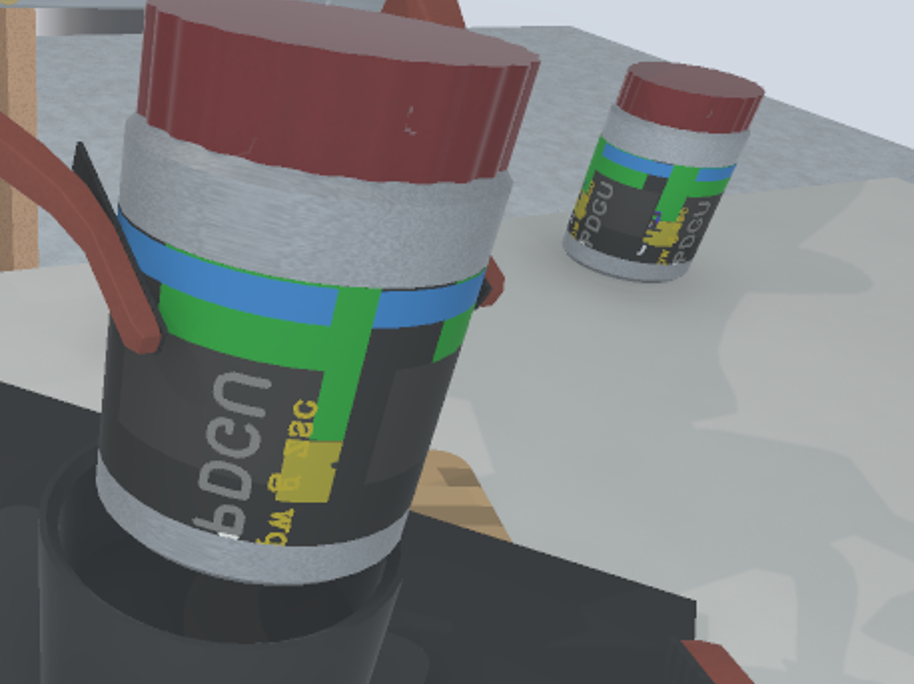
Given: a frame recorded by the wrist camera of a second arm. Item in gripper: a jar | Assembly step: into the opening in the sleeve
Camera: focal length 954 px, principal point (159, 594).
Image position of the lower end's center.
(248, 500)
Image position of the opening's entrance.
(223, 518)
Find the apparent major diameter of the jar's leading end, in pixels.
284 px
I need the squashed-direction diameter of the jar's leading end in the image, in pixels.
146 px
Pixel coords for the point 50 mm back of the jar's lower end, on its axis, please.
(309, 188)
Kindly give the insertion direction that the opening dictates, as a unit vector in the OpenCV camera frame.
[-0.07, 0.74, 0.67]
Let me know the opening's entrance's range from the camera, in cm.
16.2 cm
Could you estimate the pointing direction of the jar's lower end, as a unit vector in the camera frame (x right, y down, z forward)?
[-0.11, 0.79, 0.60]
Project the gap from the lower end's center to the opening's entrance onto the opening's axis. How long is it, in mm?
3.0 mm
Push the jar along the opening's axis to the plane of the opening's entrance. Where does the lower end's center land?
(245, 514)
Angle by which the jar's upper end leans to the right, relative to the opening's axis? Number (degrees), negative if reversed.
1
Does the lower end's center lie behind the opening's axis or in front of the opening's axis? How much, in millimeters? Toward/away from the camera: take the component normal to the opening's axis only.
Behind, 2.1 mm
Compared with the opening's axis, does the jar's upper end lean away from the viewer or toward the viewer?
Away
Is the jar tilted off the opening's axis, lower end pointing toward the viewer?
Yes
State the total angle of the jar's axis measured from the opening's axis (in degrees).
5°
